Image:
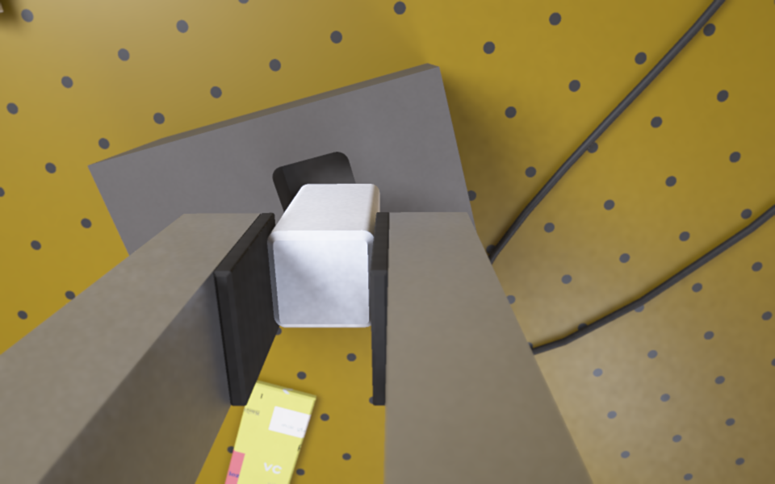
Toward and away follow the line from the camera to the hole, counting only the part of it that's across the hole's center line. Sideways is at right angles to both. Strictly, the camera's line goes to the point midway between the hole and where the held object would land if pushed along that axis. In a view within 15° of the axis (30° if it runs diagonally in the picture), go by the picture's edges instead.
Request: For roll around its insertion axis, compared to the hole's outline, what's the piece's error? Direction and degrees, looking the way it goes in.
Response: Clockwise 15°

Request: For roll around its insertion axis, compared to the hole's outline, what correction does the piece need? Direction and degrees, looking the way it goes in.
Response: Counterclockwise 15°

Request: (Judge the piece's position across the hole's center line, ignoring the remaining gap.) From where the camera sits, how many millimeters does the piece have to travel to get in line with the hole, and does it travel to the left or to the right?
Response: 6.3 mm, to the left

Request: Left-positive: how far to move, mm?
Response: 6.3 mm
